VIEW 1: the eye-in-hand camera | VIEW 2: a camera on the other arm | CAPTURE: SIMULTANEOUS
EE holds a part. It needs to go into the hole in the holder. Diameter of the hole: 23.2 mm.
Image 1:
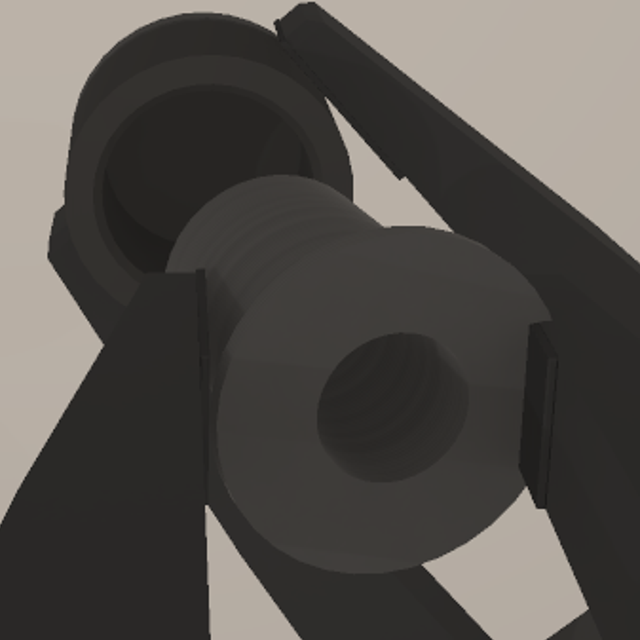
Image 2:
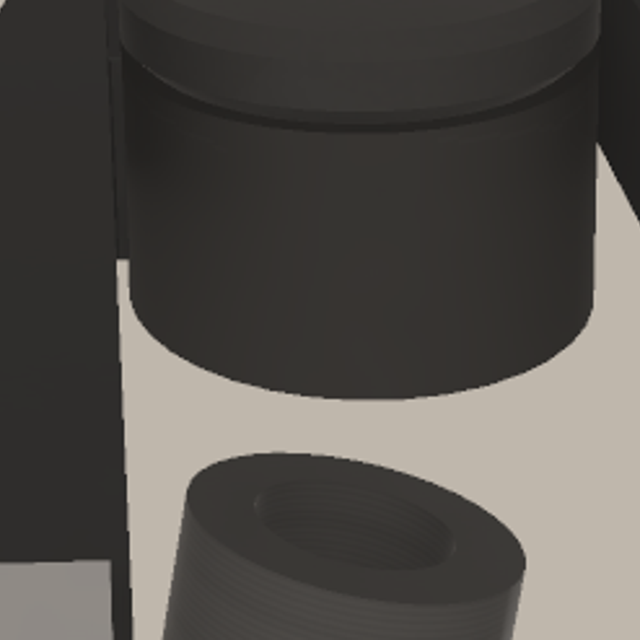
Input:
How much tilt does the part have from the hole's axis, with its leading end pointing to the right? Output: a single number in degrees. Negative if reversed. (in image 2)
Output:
10
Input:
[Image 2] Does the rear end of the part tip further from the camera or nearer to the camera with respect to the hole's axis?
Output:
nearer
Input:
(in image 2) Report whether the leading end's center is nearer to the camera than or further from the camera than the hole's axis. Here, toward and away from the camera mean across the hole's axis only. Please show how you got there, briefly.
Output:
Image 2: leading end at (354, 523), hole at (358, 284)
Image 1: leading end at (272, 283), hole at (208, 196)
Let g be the gap along the axis, d the offset away from image 2's camera, and s the offset to the right in image 2
s ≈ -0.4 mm
In image 2 it looks 15.9 mm out along the axis: 0.89 g - 0.45 d = 15.9
In image 1 it looks 5.2 mm across the axis (right is positive): -0.64 d - 0.76 s = 5.2
Solving: g = 14.0 mm, d = -7.6 mm
=> nearer
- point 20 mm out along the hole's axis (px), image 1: (216, 259)
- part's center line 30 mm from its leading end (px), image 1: (384, 399)
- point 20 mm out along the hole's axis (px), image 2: (360, 537)
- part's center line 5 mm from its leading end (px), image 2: (342, 592)
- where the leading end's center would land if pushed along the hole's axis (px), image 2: (352, 337)
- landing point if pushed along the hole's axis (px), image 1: (262, 238)
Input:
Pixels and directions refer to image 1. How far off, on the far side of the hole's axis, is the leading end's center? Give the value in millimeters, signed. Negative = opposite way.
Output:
5.8
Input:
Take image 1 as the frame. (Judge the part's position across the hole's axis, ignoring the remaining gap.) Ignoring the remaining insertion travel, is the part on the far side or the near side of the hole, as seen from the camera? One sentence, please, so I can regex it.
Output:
It is on the far side.
